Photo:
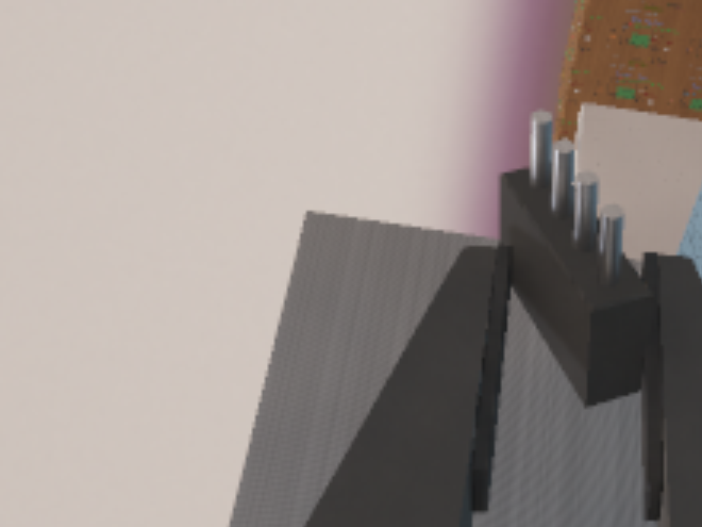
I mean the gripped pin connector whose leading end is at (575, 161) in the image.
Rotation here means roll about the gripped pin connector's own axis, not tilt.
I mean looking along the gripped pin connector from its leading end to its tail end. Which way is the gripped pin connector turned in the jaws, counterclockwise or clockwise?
Counterclockwise
